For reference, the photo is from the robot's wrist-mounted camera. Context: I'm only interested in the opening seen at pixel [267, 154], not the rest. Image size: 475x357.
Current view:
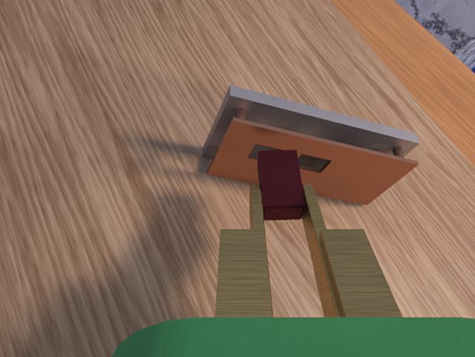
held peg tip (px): (276, 156)
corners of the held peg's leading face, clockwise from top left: (260, 150), (294, 149), (291, 162), (259, 163)
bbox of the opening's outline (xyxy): [246, 143, 288, 164]
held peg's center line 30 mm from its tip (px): (282, 214)
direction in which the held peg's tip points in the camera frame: [-0.03, -0.82, 0.57]
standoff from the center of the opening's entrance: 10 mm
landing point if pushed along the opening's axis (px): (275, 139)
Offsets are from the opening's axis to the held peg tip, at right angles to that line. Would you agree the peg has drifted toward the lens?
Yes
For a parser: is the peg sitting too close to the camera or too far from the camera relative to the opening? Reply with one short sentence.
It is too close to the camera.
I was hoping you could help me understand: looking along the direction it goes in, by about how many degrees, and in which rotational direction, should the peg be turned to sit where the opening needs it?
19° clockwise
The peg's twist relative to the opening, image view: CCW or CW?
CCW
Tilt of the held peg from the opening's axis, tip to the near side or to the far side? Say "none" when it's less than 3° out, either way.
none
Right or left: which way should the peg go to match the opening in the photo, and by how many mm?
Left, 4 mm
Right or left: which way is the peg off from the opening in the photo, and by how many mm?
Right, 4 mm
